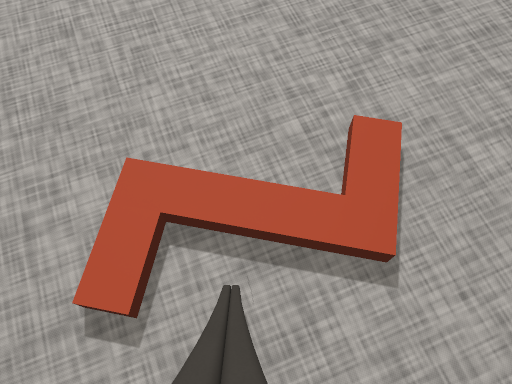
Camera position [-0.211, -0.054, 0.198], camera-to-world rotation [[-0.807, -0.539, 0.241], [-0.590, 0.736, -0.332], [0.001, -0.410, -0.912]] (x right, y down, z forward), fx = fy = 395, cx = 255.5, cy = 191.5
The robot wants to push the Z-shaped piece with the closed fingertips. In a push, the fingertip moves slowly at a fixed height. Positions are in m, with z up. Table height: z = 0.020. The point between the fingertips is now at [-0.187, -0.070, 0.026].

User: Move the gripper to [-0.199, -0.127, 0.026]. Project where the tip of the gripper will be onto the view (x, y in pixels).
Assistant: [326, 214]

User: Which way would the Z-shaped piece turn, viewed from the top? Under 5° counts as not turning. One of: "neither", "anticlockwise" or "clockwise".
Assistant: anticlockwise

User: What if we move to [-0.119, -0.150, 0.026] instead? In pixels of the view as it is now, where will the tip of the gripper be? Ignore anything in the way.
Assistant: [222, 98]
